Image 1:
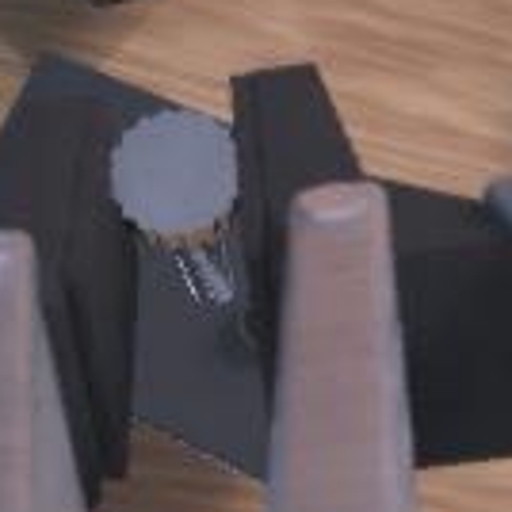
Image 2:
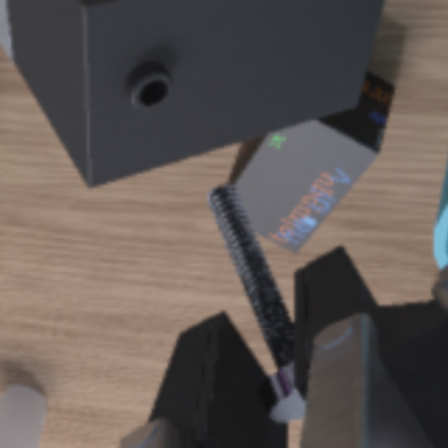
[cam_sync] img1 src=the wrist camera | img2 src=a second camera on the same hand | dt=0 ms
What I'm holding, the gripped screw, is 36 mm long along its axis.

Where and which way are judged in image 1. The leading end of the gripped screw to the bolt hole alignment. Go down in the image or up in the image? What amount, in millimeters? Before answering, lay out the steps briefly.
Tip at x=212, y=285, bolt hole at x=263, y=320
Gap along the axis ≈ 24.4 mm
Pushed straight in, it lands at x=263, y=332
Its miss has a component of 11.6 px down in the image
Scale that way ≈ 7.89 px/mm
Offset = 11.6 / 7.89 = 1.5 mm
Final answer: 1.5 mm up
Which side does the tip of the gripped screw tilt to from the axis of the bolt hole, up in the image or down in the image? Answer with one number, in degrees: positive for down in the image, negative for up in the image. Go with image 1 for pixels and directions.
2
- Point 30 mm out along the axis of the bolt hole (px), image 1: x=200, y=260
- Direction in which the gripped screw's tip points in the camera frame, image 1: [0.11, 0.33, 0.94]
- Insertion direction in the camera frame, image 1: [0.27, 0.29, 0.92]
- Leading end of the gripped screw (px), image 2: x=221, y=192
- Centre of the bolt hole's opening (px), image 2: x=153, y=93
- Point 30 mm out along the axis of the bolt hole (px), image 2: x=240, y=223
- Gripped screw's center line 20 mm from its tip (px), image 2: x=267, y=303
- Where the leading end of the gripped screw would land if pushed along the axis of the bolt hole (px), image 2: x=151, y=87
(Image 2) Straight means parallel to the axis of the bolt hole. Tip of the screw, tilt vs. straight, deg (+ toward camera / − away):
2°
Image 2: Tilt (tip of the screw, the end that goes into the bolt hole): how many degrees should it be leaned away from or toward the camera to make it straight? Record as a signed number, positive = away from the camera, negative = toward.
2°
